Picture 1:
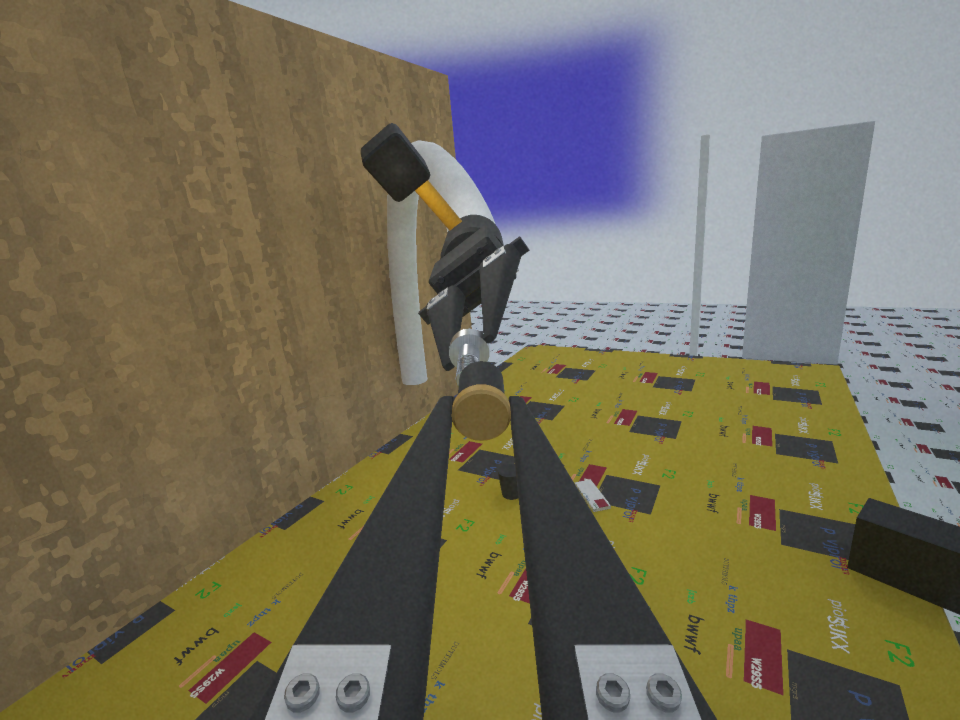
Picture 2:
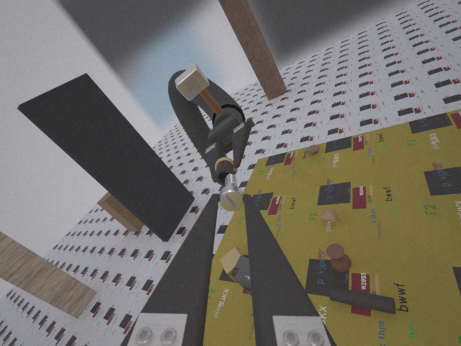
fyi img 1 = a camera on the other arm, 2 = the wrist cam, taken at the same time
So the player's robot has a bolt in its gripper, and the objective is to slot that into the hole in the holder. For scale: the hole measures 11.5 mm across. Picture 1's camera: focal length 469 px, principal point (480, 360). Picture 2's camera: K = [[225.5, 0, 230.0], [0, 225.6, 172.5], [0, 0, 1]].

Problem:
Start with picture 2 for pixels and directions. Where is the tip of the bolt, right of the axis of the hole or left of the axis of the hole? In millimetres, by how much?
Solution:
right, 6 mm
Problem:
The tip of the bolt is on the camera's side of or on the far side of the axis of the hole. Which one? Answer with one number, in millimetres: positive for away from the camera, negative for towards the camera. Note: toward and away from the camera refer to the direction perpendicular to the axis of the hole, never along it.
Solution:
-1
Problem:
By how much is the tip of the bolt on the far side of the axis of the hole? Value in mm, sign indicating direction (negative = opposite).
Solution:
-1
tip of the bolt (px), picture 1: (467, 381)
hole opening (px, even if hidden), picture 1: (481, 380)
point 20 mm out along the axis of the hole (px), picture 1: (481, 359)
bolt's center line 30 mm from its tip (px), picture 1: (469, 353)
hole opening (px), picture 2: (224, 177)
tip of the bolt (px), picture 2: (230, 178)
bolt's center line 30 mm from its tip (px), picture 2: (231, 195)
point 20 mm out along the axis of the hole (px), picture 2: (223, 187)
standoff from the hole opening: 5 mm
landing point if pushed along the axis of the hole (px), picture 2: (230, 176)
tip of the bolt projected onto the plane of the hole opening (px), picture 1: (467, 386)
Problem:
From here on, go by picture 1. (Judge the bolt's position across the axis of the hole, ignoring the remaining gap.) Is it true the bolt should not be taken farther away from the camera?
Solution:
Yes
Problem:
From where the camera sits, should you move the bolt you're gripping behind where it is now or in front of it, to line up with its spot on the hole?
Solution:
In front
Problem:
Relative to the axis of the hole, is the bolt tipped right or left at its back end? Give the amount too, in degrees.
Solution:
0 degrees
